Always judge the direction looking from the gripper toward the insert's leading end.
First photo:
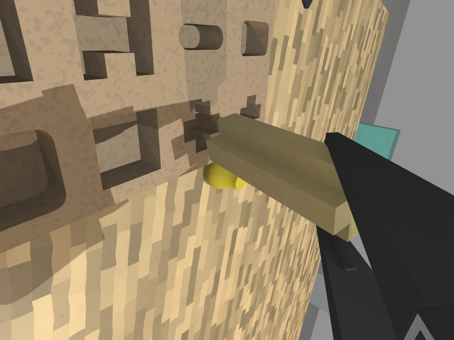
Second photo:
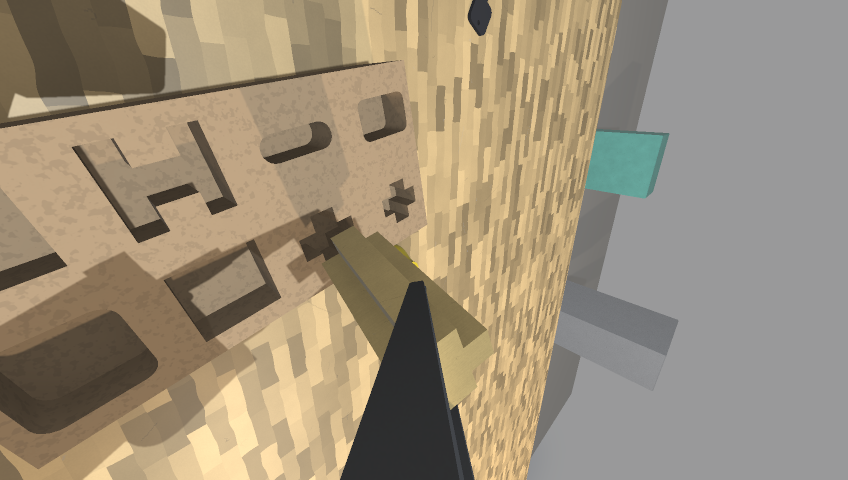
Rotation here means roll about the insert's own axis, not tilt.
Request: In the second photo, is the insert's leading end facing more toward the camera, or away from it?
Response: Away

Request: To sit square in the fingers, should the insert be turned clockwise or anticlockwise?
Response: Clockwise
